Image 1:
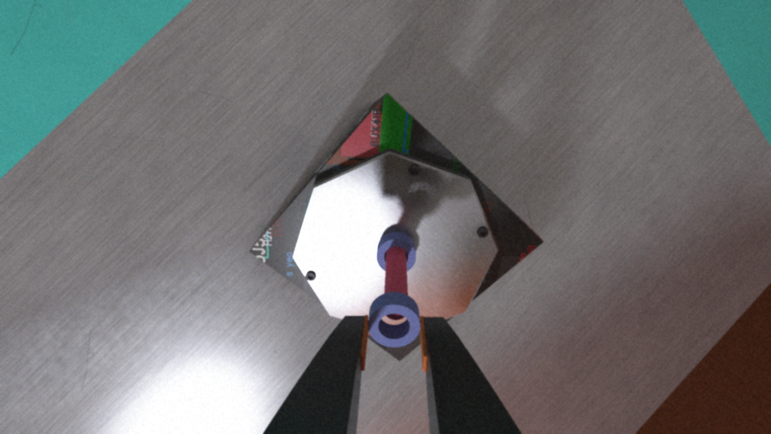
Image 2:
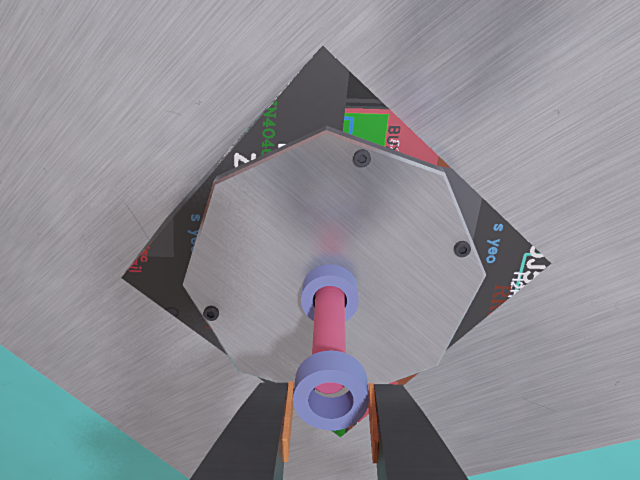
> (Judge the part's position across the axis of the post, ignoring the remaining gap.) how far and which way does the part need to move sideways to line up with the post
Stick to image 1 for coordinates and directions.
0.7 mm right
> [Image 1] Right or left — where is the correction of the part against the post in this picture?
Right
